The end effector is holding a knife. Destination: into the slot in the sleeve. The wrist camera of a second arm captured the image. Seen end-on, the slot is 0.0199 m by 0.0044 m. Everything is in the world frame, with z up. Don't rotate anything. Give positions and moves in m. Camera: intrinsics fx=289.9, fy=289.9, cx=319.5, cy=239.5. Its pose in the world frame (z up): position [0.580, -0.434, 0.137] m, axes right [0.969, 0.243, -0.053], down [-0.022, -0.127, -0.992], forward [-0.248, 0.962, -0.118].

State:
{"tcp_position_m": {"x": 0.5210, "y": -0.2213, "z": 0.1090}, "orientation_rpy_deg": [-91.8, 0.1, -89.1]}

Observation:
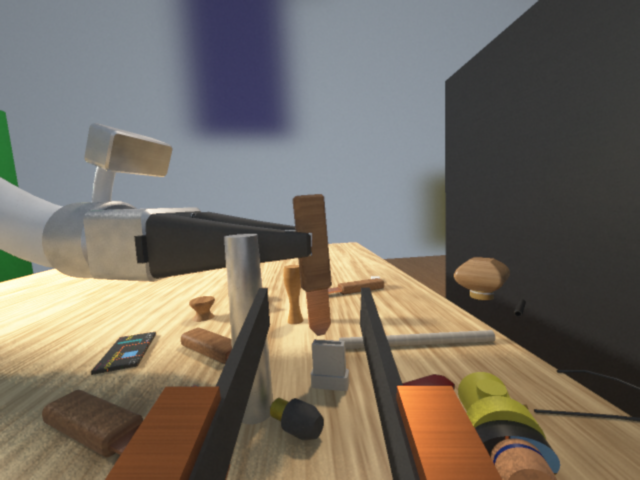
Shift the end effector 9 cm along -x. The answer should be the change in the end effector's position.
{"x": -0.0900, "y": 0.0000, "z": 0.0000}
